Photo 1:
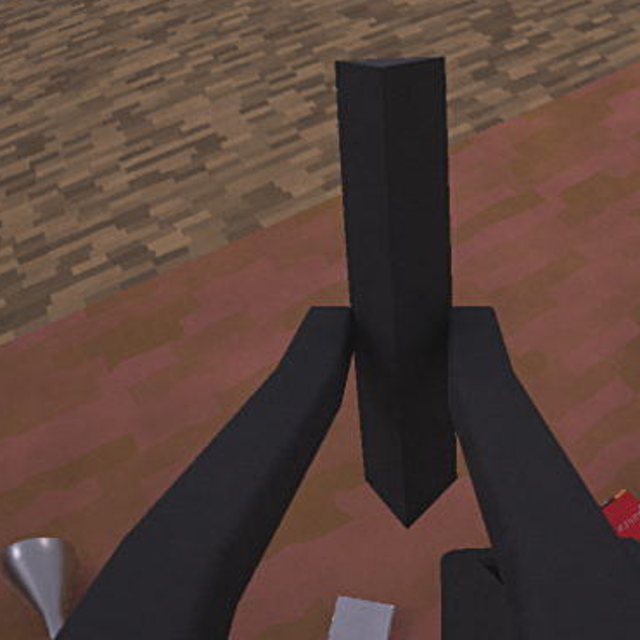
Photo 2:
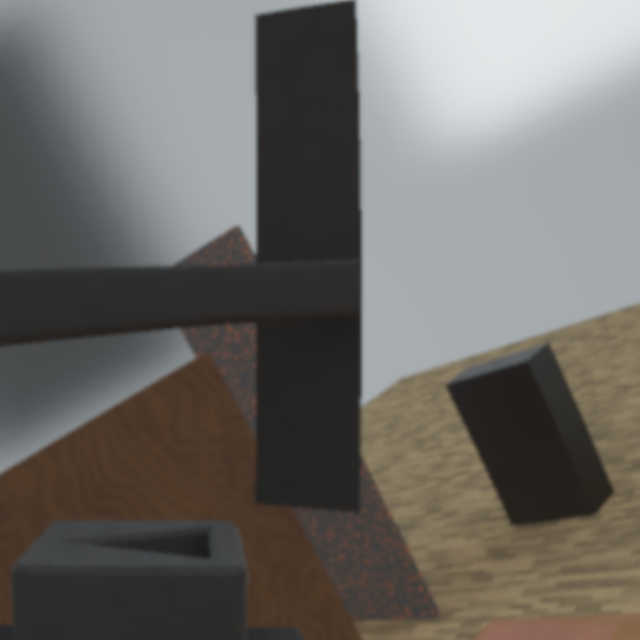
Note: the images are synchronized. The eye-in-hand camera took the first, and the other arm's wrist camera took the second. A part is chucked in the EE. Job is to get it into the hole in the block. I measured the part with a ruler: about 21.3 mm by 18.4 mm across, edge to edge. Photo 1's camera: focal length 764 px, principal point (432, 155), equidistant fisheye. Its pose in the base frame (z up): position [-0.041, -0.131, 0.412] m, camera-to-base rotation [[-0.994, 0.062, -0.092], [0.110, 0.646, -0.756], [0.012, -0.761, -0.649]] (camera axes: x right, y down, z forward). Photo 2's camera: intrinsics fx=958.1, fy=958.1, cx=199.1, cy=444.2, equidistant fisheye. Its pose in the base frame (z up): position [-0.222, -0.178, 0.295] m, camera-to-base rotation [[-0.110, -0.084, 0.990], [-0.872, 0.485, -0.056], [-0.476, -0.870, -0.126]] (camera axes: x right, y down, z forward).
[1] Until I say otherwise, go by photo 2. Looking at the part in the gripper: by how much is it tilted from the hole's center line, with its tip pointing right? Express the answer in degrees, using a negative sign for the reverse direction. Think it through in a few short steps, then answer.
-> Tip at (319, 504)
50 mm back along its center line: (321, 240)
If it were straight, that would be at (320, 240)
The difference has a component of 0.4 px right
At about 5.28 px/mm, that's 0.4 / 5.28 = 0.1 mm
Its back end leans asin(0.1 / 50) = 0° that way
Final answer: 0

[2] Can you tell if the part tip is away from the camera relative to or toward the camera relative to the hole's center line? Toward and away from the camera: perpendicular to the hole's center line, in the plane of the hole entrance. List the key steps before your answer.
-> Photo 2: tip at (319, 504), hole at (162, 541)
Photo 1: tip at (409, 495), hole at (551, 582)
Let g be the gap along the axis, d the offset away from photo 2's camera, and s the offset to the right in photo 2
s ≈ 27.3 mm
In photo 2 it looks 6.8 mm out along the axis: 0.98 g + 0.18 d - 0.02 s = 6.8
In photo 1 it looks -32.4 mm across the axis (right is positive): -0.99 d - 0.11 s = -32.4
Solving: g = 2.0 mm, d = 29.7 mm
Final answer: away

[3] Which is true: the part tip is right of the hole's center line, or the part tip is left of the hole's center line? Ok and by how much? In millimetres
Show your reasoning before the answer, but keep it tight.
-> Tip at (319, 504), hole at (162, 541)
Gap along the axis ≈ 1.8 mm
Pushed straight in, it lands at (319, 513)
Its miss has a component of 155.7 px right
Scale that way ≈ 5.7 px/mm
Offset = 155.7 / 5.7 = 27.3 mm
Final answer: right, 27.3 mm

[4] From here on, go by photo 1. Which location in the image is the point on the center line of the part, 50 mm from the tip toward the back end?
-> (397, 291)

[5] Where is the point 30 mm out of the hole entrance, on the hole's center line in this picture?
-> (557, 461)

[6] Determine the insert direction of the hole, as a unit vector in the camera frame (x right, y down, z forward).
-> [0.04, 0.98, 0.21]

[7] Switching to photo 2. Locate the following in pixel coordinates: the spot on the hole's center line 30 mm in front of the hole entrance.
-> (162, 353)

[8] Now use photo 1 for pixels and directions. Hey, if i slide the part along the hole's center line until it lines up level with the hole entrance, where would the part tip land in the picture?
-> (410, 501)

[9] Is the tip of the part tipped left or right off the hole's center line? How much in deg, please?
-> 0°
